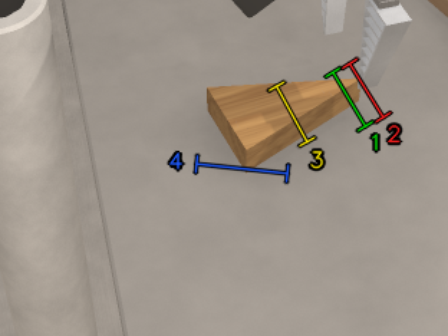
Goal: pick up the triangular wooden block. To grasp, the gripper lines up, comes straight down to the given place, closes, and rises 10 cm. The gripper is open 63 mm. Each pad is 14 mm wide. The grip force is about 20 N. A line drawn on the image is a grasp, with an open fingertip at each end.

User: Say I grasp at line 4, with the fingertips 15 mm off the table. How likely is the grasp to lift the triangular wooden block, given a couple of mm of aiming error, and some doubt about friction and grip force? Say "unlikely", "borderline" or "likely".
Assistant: unlikely
